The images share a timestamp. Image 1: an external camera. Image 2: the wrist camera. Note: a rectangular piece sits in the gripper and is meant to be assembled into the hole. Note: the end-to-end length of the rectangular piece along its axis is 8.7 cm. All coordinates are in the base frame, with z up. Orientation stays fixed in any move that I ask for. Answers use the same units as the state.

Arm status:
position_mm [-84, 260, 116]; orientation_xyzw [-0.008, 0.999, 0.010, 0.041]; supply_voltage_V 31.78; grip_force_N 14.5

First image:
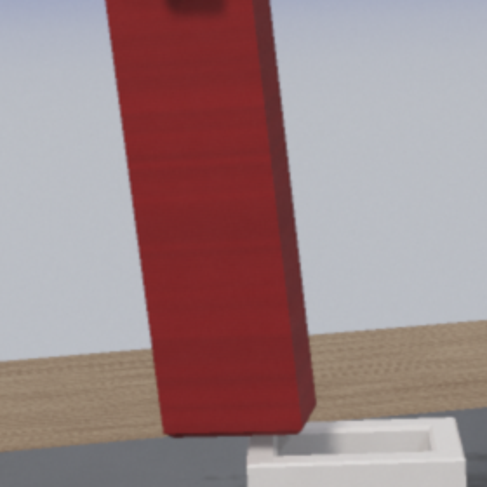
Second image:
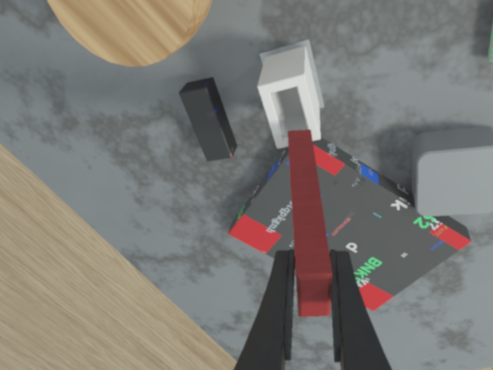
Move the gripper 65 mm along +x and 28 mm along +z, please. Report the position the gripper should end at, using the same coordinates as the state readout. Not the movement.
[-19, 260, 144]

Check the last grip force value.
14.5 N
